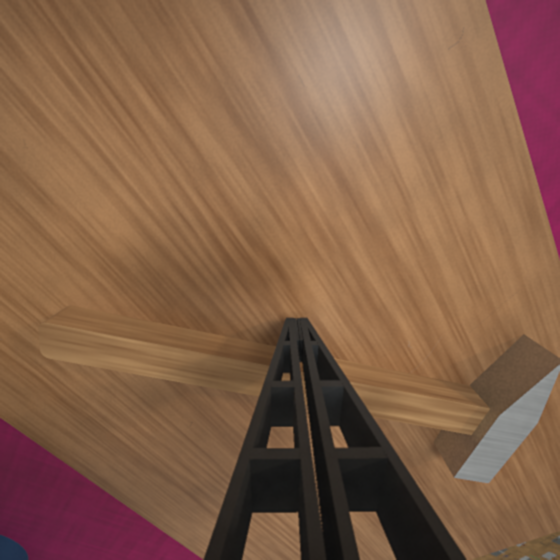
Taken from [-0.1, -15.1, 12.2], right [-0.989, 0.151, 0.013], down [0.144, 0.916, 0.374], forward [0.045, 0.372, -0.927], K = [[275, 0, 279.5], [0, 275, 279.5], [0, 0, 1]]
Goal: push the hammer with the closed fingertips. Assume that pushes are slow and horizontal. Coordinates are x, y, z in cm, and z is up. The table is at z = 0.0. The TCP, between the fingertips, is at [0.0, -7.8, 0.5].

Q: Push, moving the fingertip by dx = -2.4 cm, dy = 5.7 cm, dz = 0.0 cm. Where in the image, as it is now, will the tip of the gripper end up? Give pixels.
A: [351, 406]

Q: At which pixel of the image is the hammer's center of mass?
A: [459, 414]

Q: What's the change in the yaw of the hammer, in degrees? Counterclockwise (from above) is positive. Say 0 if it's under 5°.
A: 25

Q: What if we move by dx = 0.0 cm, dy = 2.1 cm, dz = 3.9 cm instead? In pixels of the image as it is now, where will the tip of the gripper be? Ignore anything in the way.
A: [310, 427]

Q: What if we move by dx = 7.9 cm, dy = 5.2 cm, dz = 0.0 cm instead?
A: [173, 422]

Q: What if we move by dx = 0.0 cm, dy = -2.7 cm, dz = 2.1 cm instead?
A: [290, 296]

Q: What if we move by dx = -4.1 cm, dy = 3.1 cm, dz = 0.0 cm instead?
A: [379, 367]

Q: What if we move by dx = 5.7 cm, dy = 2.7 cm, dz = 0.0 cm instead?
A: [198, 384]
